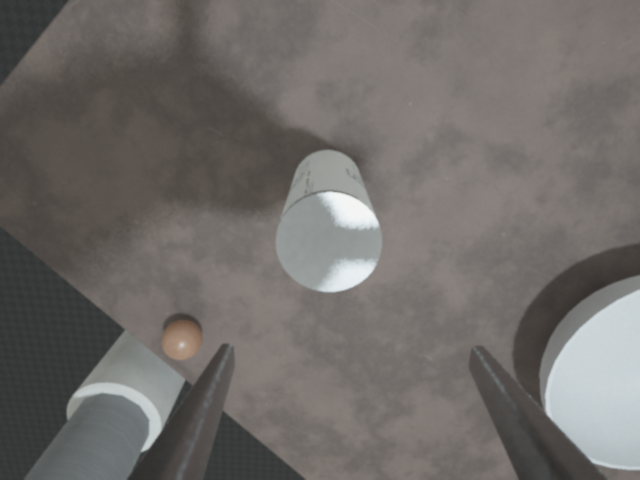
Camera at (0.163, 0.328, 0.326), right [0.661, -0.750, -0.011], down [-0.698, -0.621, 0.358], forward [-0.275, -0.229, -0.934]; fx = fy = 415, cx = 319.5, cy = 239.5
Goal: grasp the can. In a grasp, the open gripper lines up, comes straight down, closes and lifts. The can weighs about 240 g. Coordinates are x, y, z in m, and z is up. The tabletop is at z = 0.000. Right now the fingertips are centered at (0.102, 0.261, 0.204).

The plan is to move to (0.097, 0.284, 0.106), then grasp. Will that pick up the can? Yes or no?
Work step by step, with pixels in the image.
Open fingertips: (232, 229) and (379, 230)
Their height above the table: 0.106 m
Way in: clear.
The fingers overlap it by 0.028 m from their tips.
Width at the pads: 0.055 m
Once gripped, the pads press on it about 5° from head-on.
Weight: about 240 g
Center of mass: (327, 206), 0.002 m horizontally from the middle of where it's gripped
The pads can hold that.
Answer: Yes
